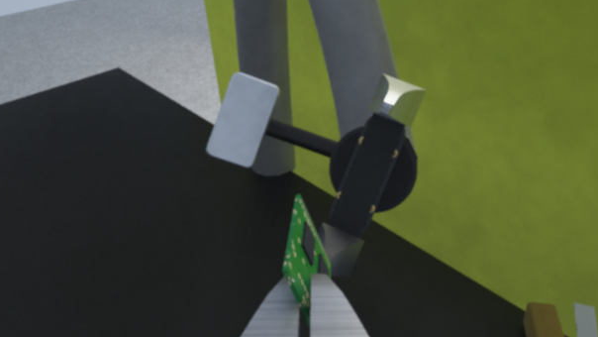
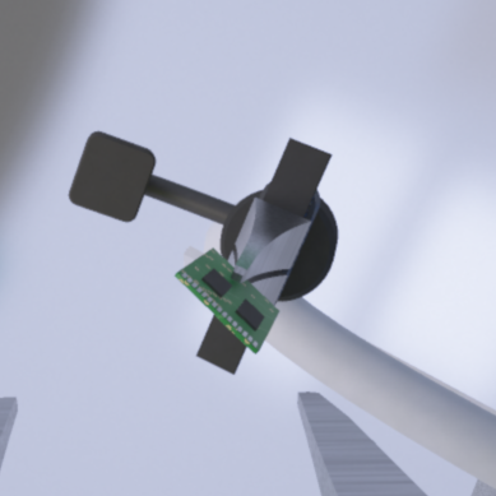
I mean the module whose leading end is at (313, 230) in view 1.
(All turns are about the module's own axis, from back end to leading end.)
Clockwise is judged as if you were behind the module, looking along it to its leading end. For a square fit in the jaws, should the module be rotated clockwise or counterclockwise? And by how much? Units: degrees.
Clockwise, 20°
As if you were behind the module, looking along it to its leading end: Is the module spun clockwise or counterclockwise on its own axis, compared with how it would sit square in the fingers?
Counterclockwise
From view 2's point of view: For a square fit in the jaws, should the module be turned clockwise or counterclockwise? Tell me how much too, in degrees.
Counterclockwise, 20°
